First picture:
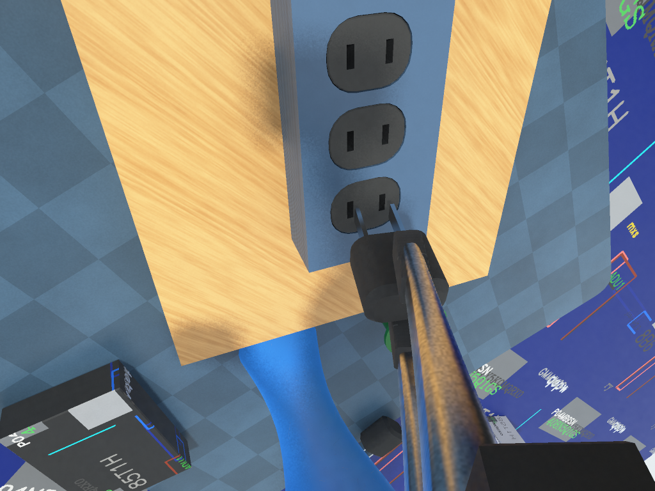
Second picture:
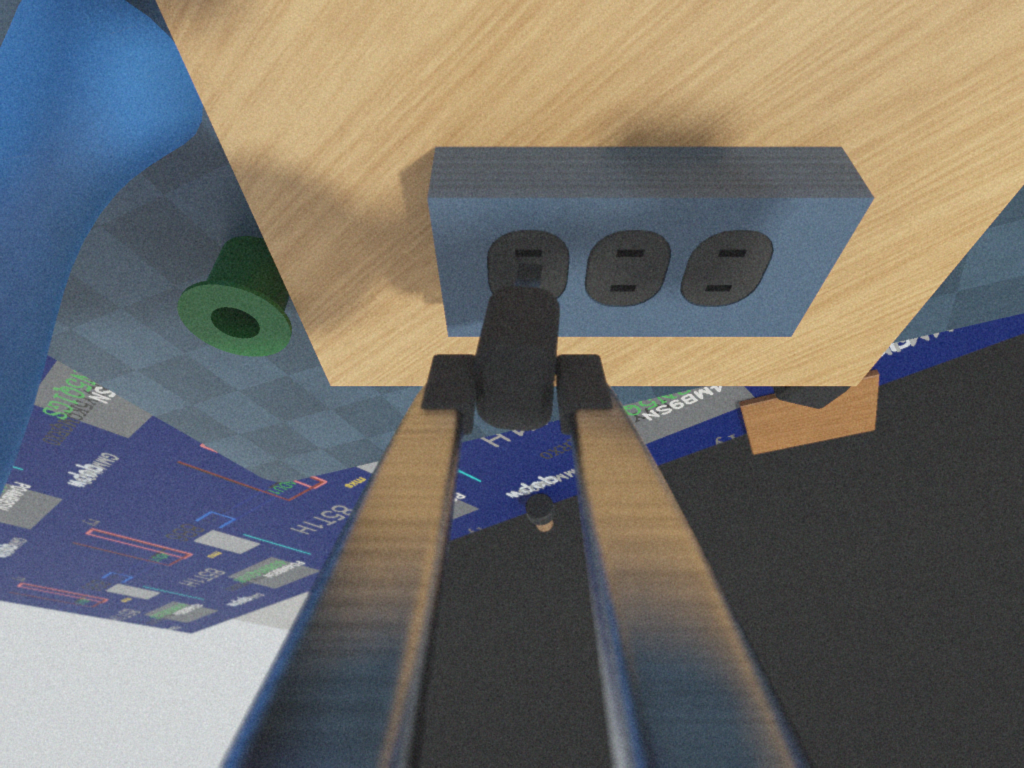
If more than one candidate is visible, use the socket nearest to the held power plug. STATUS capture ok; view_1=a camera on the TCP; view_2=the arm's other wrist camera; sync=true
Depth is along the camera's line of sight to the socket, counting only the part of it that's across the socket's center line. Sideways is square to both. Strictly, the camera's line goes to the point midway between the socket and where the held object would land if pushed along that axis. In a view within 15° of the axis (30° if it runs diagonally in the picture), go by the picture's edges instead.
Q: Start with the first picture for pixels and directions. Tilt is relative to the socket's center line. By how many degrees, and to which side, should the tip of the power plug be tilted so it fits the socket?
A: 12° to the left

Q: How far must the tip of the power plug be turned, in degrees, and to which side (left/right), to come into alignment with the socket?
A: 12 degrees, left

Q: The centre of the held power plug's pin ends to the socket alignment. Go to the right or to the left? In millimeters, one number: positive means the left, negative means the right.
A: 0.8

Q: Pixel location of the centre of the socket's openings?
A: [366, 206]

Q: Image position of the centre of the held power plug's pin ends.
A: [373, 211]

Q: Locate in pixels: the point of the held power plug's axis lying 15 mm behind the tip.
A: [384, 240]

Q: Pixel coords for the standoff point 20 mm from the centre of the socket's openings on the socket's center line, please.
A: [390, 237]

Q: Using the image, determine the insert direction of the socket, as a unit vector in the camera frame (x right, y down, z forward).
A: [-0.35, -0.57, 0.74]

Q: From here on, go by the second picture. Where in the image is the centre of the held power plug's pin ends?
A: [530, 286]

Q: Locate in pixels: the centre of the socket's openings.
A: [527, 271]

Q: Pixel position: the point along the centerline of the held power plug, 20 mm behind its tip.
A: [523, 330]

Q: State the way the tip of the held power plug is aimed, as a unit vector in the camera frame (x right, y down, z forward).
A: [0.10, -0.68, 0.73]

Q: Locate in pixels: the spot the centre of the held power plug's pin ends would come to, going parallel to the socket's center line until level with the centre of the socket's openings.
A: [530, 272]

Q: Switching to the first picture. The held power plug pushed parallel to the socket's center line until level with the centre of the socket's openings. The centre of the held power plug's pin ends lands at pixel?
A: [367, 204]

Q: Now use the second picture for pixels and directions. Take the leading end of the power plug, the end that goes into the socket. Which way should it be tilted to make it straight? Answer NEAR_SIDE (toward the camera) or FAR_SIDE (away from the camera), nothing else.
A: NEAR_SIDE

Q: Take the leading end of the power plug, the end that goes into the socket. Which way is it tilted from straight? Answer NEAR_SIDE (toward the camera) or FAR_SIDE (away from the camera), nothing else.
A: FAR_SIDE

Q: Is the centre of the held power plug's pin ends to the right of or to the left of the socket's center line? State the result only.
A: right
